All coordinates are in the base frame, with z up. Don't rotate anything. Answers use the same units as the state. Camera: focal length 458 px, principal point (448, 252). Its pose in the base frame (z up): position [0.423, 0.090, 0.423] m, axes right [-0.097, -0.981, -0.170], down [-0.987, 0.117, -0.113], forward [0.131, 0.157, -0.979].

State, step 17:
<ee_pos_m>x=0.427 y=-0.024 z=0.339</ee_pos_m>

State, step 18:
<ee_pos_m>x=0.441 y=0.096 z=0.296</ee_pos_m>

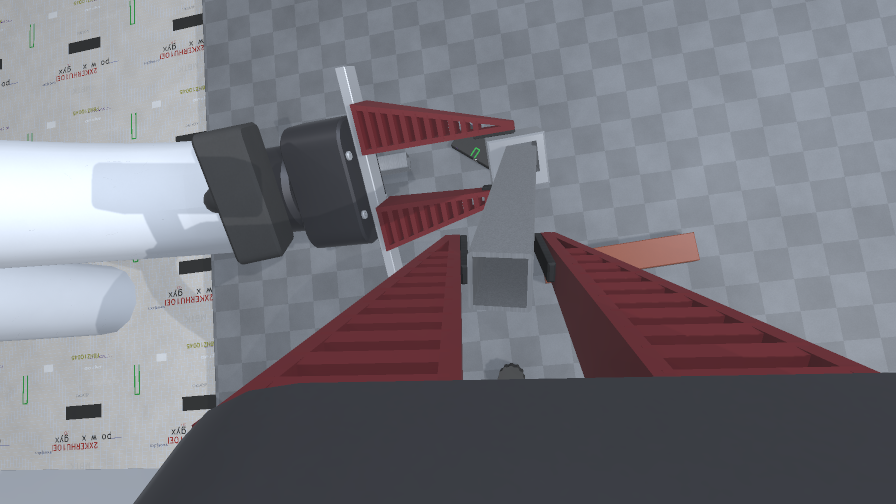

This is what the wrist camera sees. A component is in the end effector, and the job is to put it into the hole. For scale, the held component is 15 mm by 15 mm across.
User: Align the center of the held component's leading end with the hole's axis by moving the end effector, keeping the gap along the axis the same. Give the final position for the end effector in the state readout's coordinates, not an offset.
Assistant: x=0.441 y=0.094 z=0.296
